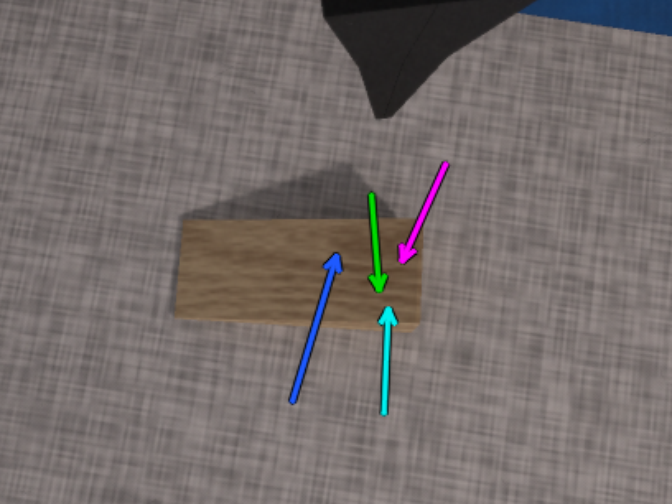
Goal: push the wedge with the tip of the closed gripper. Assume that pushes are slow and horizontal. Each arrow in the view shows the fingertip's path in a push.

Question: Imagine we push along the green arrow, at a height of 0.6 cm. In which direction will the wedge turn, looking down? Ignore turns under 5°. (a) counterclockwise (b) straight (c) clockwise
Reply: c
